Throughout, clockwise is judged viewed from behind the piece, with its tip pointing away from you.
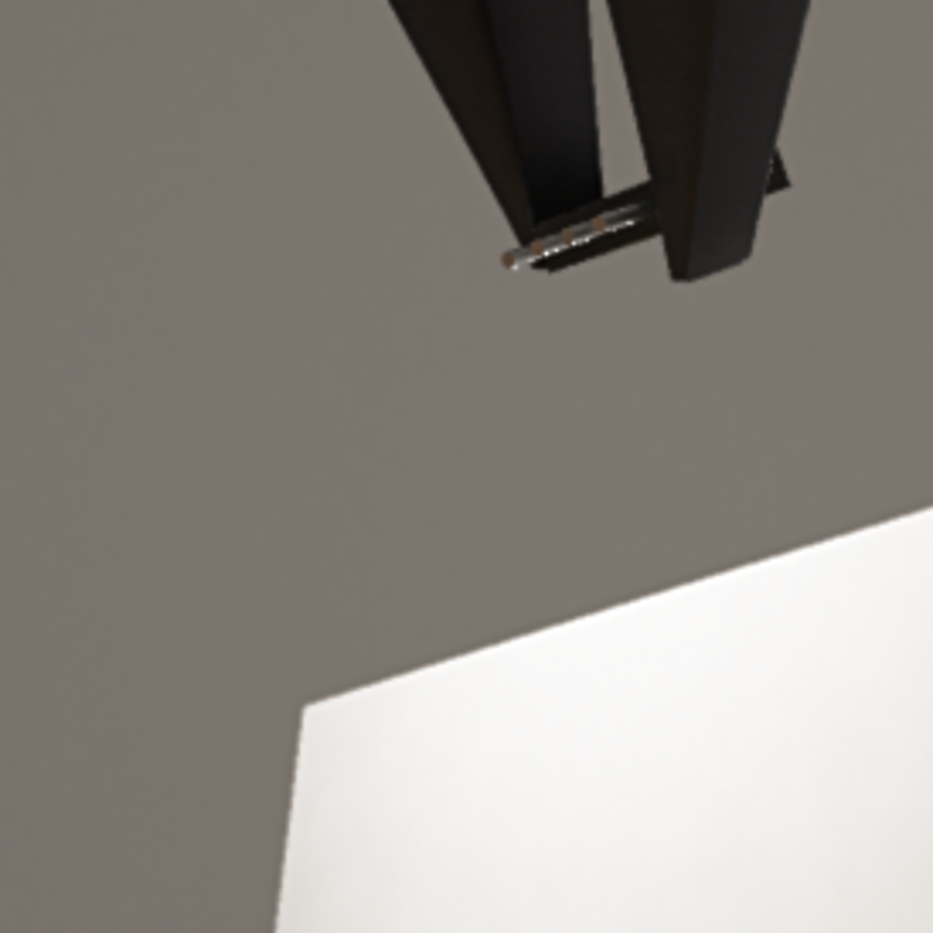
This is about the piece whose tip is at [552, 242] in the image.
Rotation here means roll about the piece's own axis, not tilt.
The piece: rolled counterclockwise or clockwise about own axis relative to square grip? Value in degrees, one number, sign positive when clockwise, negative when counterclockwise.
16.4

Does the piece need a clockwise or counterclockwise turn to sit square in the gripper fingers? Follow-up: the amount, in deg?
16.4° counterclockwise
